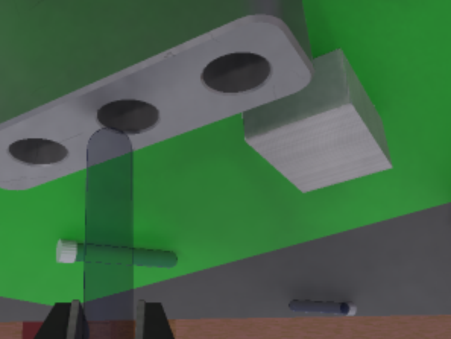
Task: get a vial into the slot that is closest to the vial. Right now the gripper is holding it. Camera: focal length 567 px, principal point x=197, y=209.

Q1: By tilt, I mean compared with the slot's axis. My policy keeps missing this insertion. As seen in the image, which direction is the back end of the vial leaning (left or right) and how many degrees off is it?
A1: Left, 2 degrees
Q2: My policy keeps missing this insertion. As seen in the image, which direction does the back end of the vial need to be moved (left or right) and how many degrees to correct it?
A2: Right, 2 degrees
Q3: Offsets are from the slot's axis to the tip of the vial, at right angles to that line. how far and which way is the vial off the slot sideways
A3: 4 mm left
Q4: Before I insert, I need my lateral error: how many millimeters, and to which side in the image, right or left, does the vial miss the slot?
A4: 4 mm, left
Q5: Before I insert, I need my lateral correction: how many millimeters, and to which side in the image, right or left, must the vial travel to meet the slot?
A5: 4 mm, right
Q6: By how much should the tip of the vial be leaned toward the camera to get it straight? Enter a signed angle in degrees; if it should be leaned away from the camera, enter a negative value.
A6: -5°
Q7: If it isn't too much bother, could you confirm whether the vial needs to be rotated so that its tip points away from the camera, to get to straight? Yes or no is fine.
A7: Yes
